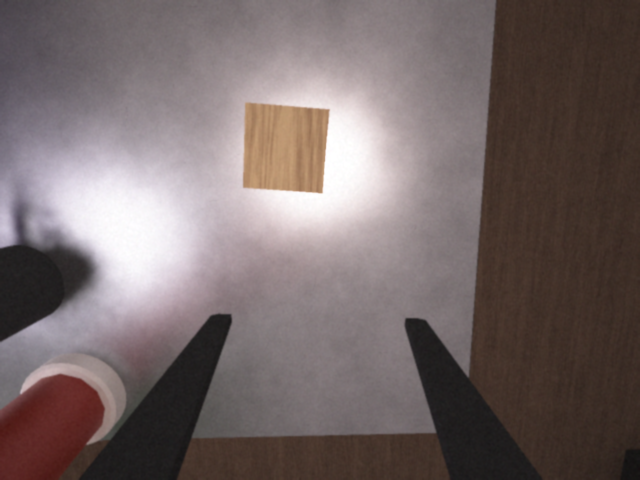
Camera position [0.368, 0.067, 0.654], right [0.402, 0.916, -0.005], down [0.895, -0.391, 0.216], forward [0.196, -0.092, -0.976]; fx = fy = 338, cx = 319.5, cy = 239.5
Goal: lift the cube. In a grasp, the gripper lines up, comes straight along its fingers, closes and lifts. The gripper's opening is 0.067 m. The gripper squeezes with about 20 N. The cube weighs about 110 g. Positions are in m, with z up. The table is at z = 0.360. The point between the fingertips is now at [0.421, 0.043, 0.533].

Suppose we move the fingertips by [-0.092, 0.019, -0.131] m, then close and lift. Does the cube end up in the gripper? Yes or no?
Yes
